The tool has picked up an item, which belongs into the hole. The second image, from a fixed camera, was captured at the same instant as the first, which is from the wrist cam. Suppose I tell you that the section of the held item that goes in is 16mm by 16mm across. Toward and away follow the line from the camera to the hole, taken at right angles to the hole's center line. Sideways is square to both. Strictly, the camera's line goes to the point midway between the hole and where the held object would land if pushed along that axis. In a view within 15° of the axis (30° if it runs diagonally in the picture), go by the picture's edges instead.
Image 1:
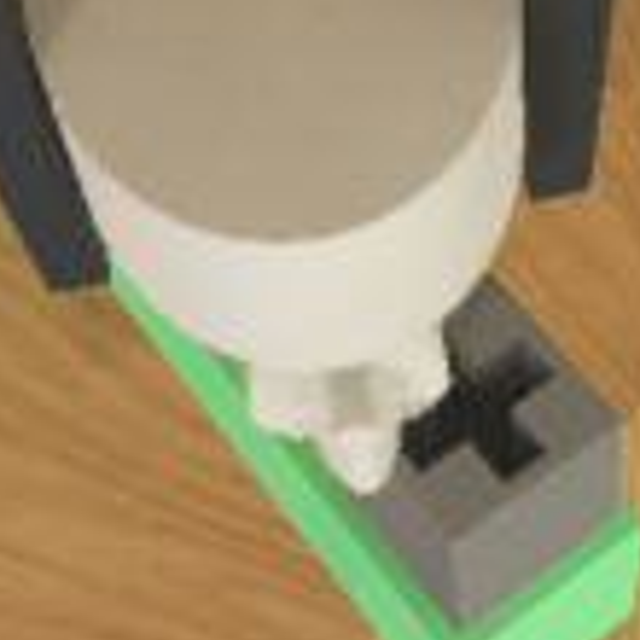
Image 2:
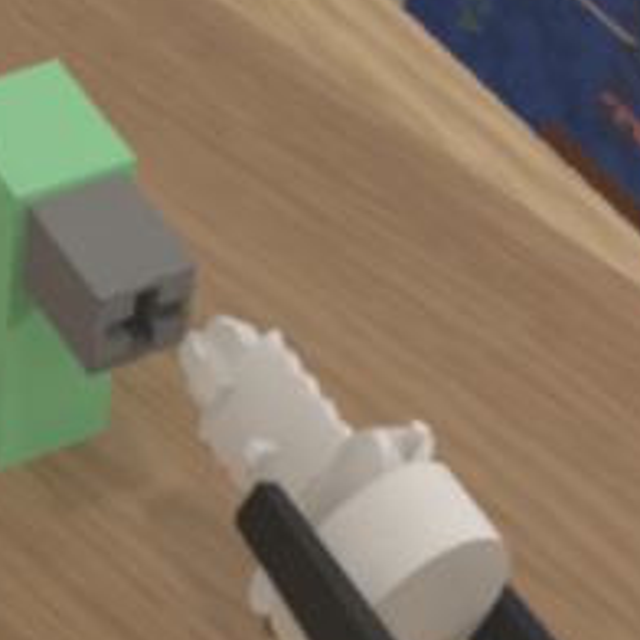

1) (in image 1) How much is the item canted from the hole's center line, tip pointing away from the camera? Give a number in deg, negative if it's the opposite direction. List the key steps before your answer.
Tip at (353, 411)
50 mm back along its center line: (298, 121)
If it were straight, that would be at (307, 141)
The difference has a component of 20.8 px farther from the camera
At about 11.97 px/mm, that's 20.8 / 11.97 = 1.7 mm
Its back end leans asin(1.7 / 50) = 2° that way, so its tip points closer to the camera
Answer: -2
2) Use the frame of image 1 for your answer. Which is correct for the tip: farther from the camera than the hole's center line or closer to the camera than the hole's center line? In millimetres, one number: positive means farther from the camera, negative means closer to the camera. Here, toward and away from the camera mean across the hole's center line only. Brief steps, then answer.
Image 1: tip at (353, 411), hole at (472, 404)
Image 2: tip at (205, 339), hole at (144, 321)
Let g be the gap along the axis, d the offset away from image 1's camera, and s the offset to the right in image 1
s ≈ -11.1 mm
In image 1 it looks -0.2 mm out along the axis: 0.39 g + 0.92 d + 0.06 s = -0.2
In image 2 it looks 9.4 mm out along the axis: 0.82 g + 0.28 d - 0.5 s = 9.4
Solving: g = 5.3 mm, d = -1.7 mm
Answer: -1.7
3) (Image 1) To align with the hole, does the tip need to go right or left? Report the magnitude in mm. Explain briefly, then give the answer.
Tip at (353, 411), hole at (472, 404)
Gap along the axis ≈ 5.2 mm
Pushed straight in, it lands at (357, 432)
Its miss has a component of 117.5 px left
Scale that way ≈ 10.63 px/mm
Offset = 117.5 / 10.63 = 11.1 mm
Answer: Right, 11.1 mm
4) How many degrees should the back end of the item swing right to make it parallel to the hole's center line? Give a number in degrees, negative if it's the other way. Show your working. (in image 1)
Tip at (353, 411)
50 mm back along its center line: (298, 121)
If it were straight, that would be at (307, 141)
The difference has a component of 7.5 px left
At about 13.87 px/mm, that's 7.5 / 13.87 = 0.5 mm
Its back end leans asin(0.5 / 50) = 1° that way, so its tip points right
Answer: 1
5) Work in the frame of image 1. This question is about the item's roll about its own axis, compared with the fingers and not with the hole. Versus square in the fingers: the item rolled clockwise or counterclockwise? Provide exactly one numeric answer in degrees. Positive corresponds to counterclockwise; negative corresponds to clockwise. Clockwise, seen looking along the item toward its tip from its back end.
0
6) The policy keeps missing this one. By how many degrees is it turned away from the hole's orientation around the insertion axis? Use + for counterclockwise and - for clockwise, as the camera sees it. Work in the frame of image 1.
-26°
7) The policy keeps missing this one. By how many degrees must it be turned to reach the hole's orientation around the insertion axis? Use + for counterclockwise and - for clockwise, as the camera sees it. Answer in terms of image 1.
26°
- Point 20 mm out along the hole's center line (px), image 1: (467, 313)
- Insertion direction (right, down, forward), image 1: [0.07, 0.48, 0.87]
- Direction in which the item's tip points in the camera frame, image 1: [0.08, 0.51, 0.86]
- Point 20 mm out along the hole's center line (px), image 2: (201, 396)
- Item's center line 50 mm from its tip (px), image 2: (352, 540)
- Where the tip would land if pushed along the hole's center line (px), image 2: (190, 320)
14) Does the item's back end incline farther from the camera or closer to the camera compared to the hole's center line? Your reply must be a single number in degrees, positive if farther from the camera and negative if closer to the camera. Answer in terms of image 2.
2
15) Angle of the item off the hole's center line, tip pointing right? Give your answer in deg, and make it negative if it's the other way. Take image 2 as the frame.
1
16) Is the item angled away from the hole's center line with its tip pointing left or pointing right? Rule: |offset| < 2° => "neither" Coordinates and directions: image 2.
neither
